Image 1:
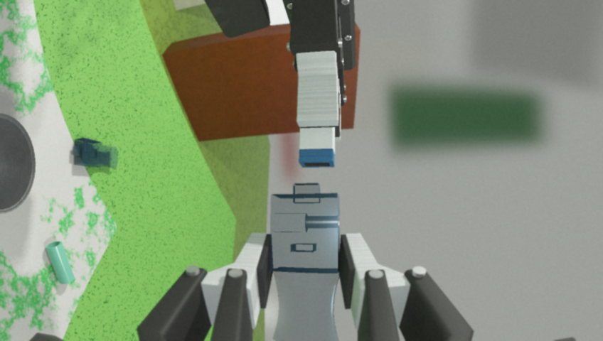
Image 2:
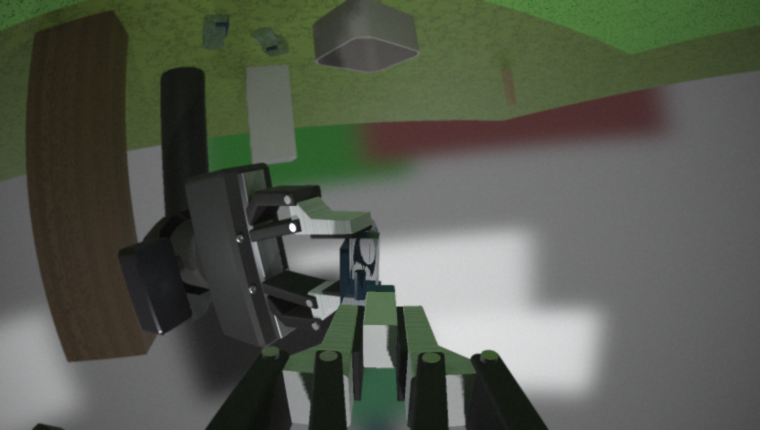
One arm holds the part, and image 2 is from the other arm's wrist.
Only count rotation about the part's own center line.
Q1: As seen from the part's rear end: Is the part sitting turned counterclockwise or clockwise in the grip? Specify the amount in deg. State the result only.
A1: Counterclockwise, 10.0°
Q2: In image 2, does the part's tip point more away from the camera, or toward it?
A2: Toward
